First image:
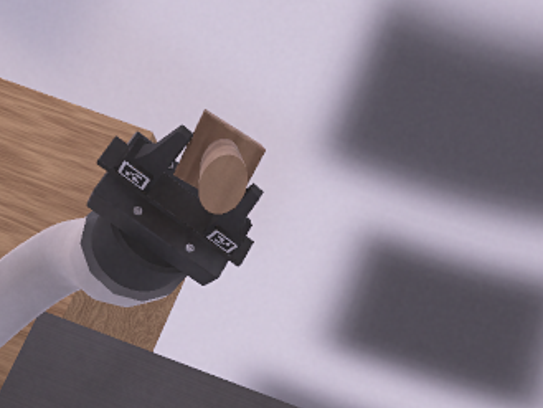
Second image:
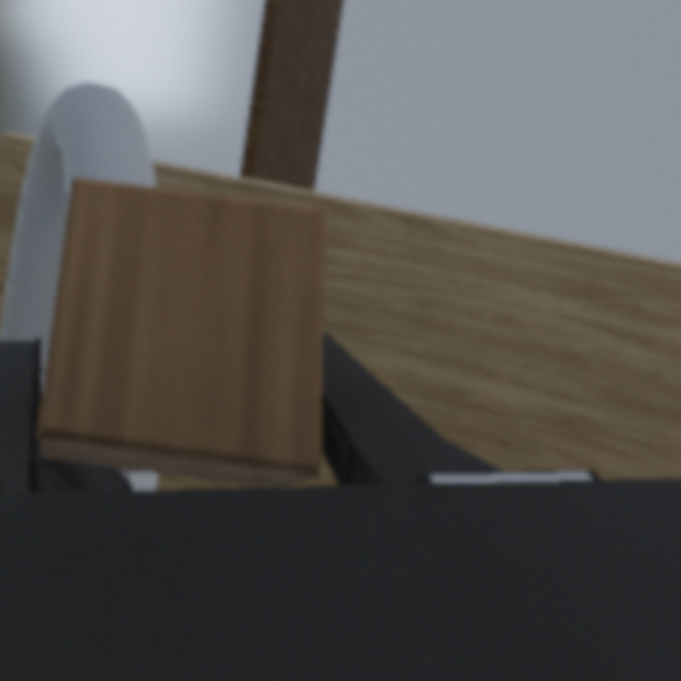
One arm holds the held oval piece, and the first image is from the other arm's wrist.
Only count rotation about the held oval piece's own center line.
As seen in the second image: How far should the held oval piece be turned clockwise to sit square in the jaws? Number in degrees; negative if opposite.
-9
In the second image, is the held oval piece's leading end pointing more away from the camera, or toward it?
away
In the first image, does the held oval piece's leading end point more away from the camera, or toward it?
toward
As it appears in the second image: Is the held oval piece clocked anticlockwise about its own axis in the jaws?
no
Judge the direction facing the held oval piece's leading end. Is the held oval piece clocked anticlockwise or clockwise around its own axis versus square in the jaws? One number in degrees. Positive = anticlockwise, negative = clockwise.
9
